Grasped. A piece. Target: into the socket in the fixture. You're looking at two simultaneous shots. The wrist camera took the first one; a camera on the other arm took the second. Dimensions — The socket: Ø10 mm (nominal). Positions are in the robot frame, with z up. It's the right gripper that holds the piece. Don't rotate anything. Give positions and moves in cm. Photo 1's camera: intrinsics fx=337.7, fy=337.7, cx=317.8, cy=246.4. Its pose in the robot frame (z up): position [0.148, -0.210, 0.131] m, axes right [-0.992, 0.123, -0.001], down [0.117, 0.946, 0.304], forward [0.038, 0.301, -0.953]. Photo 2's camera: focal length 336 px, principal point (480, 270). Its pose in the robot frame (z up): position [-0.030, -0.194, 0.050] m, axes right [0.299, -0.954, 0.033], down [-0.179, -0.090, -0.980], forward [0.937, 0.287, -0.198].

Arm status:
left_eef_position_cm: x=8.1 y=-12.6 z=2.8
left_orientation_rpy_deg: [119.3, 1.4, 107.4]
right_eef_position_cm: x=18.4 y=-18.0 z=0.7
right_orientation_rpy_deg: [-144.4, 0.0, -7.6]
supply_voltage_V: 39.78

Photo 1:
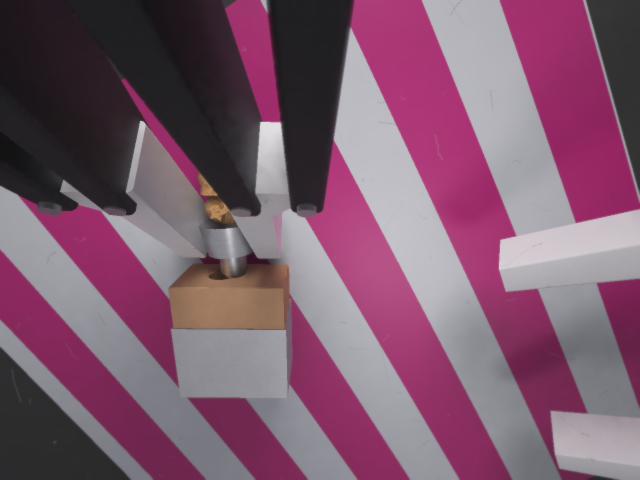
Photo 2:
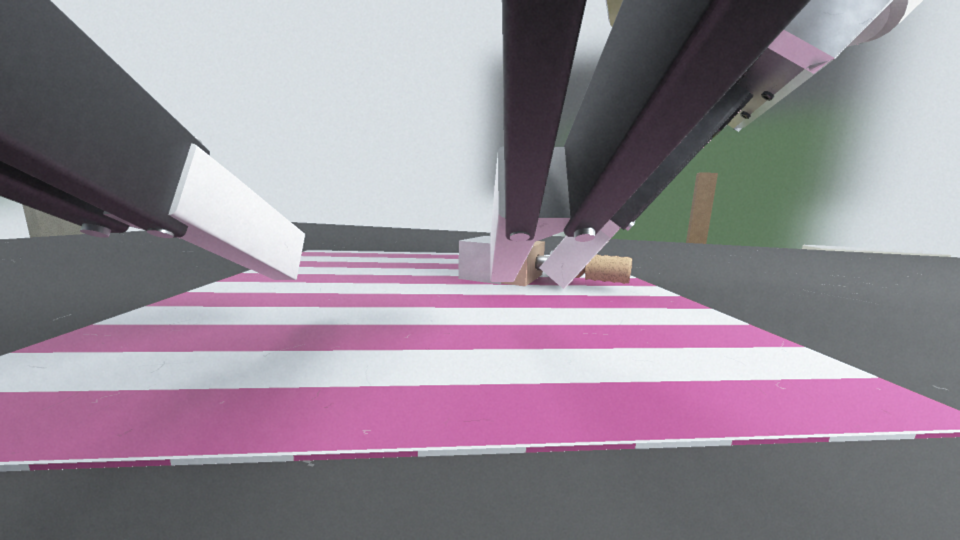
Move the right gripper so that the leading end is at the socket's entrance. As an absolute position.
x=18.9 y=-18.0 z=0.7
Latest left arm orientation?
[119.3, 1.4, 107.4]
